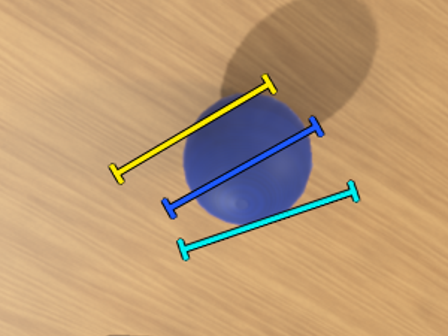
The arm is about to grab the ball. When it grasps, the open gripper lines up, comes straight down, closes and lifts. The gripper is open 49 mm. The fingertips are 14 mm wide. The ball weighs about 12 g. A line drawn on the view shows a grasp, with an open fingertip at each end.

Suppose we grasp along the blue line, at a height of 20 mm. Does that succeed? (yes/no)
yes
